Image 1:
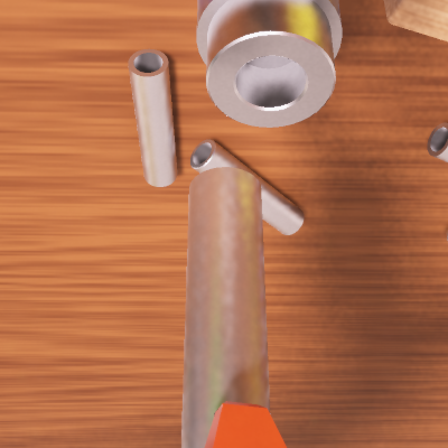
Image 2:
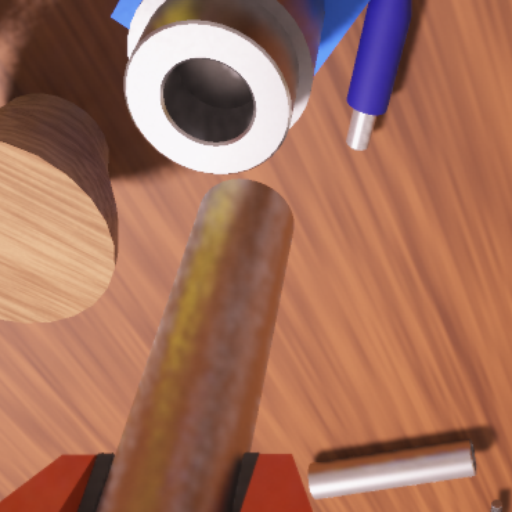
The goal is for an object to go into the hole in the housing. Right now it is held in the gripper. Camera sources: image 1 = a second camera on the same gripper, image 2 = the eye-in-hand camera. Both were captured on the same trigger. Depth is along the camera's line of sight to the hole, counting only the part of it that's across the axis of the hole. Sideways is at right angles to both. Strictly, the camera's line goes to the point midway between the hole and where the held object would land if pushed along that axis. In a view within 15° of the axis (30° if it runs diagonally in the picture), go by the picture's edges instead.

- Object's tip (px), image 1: (225, 190)
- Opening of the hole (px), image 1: (270, 84)
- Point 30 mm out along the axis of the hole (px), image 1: (276, 222)
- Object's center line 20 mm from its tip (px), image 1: (225, 293)
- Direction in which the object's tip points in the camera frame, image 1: [-0.02, -0.83, 0.56]
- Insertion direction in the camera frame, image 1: [-0.01, -0.83, 0.55]
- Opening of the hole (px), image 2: (208, 103)
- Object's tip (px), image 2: (246, 220)
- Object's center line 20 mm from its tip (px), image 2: (220, 319)
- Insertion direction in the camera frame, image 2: [-0.02, -0.70, 0.72]
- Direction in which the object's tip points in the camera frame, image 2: [-0.01, -0.69, 0.72]
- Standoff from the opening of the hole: 19.9 mm
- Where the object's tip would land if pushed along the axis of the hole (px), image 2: (265, 142)
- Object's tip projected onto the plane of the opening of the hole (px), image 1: (226, 104)
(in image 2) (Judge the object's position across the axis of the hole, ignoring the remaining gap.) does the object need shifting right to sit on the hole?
no
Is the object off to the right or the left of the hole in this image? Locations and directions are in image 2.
The right
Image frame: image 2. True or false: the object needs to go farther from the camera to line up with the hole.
False
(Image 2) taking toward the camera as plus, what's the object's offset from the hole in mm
-2.8 mm
